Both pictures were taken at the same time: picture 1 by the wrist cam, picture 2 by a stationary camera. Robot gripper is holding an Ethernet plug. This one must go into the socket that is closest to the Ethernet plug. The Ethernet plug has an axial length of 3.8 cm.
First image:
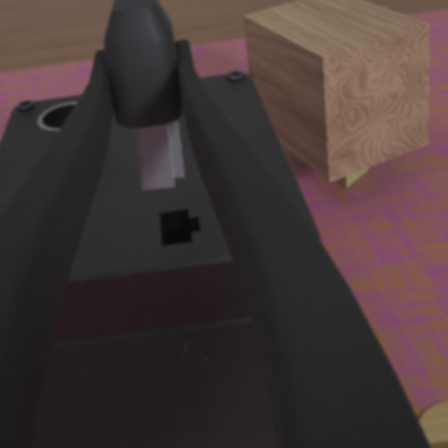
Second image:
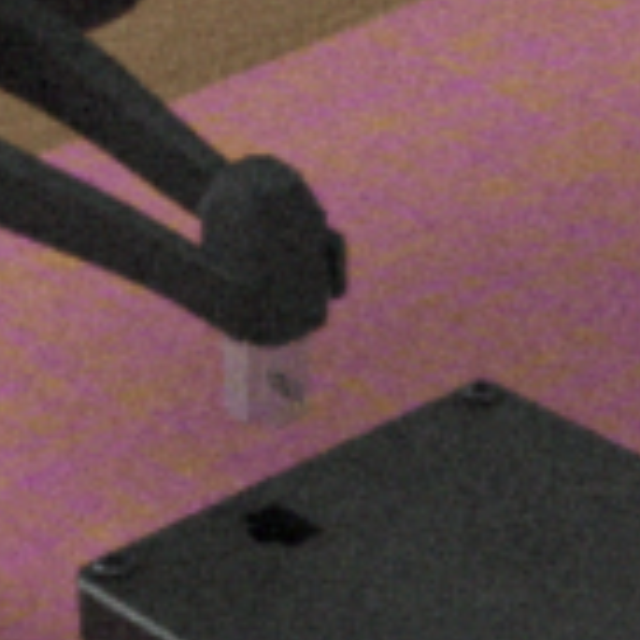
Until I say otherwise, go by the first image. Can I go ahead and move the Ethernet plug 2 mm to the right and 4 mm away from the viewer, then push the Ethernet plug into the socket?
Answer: Not yet. Tilt the Ethernet plug's rear end 3° toward the viewer, pivoting on its bottom. Then make that move, and push it straight in.
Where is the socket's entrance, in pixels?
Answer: (175, 226)
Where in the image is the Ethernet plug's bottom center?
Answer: (158, 174)
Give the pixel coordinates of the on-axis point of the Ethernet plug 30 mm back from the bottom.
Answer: (139, 41)
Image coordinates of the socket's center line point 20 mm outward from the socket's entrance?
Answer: (163, 151)
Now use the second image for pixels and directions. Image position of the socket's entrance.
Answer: (282, 524)
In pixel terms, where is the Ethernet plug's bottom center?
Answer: (267, 406)
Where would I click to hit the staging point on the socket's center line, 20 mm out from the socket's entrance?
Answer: (276, 404)
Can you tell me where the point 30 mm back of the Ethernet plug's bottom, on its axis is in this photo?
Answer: (263, 224)
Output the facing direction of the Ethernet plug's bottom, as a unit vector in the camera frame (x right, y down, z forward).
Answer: [0.06, 0.80, 0.59]
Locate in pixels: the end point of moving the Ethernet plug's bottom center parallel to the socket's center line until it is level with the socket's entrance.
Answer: (272, 509)
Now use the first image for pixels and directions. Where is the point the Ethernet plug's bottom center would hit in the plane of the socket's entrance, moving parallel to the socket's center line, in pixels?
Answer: (168, 240)
